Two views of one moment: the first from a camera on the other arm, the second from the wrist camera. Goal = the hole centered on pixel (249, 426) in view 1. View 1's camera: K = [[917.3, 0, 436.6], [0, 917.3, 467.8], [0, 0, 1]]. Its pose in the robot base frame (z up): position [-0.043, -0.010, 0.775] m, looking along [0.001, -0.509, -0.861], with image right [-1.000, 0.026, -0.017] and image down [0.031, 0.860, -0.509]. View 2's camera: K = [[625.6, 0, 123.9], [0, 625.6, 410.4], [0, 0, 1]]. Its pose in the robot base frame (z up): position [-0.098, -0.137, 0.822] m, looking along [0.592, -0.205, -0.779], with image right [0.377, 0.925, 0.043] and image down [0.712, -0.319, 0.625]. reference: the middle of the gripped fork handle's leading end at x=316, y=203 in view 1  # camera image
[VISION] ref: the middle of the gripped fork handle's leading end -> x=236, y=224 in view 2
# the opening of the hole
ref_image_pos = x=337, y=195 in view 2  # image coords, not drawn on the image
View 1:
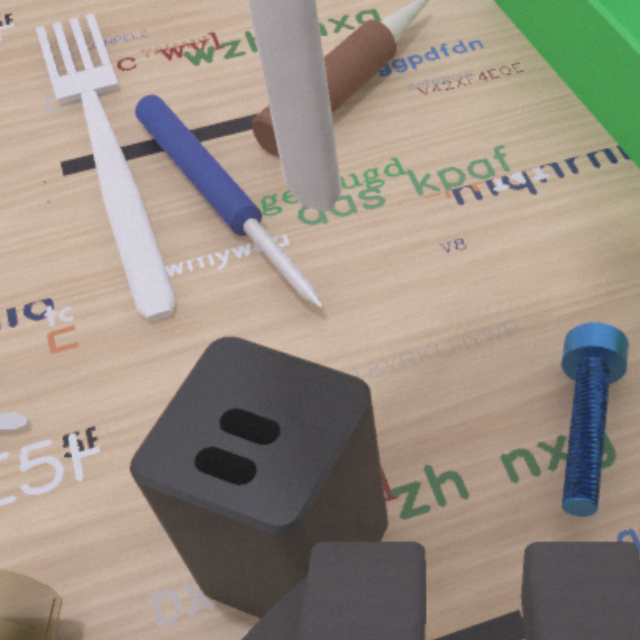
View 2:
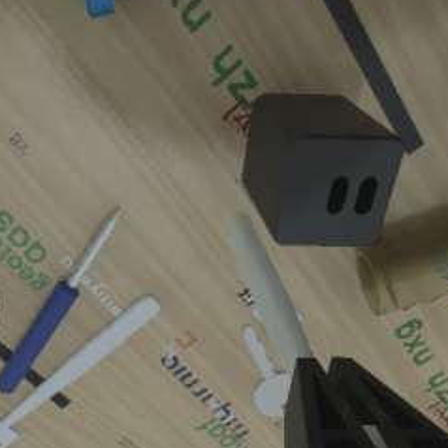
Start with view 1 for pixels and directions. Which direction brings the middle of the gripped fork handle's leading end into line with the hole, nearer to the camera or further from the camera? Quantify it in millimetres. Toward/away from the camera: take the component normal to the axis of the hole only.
nearer, 27.0 mm

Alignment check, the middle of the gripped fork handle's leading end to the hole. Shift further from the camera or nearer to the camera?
nearer

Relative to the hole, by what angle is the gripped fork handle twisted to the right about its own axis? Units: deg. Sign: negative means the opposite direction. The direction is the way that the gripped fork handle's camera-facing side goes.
1.0

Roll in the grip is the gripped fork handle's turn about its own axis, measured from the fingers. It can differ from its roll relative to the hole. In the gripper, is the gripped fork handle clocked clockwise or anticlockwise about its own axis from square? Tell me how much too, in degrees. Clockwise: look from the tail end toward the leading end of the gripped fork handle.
0.0 deg

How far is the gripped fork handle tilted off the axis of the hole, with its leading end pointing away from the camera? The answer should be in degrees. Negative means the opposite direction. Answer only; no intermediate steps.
0.0

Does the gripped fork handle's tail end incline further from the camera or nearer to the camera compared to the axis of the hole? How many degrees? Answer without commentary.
0.0 deg
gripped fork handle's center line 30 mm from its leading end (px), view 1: x=288, y=42
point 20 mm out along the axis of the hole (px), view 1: x=224, y=354
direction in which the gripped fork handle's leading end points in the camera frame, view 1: [0.02, 0.51, 0.86]
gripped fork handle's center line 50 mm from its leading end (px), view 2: x=281, y=322
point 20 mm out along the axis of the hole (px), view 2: x=360, y=222
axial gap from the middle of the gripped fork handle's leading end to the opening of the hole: 20.4 mm
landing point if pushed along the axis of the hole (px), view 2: x=223, y=196
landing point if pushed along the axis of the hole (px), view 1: x=330, y=286

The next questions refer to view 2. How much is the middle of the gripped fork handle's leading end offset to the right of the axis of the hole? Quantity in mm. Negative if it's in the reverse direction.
-33.6

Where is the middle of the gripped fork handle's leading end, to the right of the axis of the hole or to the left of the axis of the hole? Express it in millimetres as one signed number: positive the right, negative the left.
-33.6
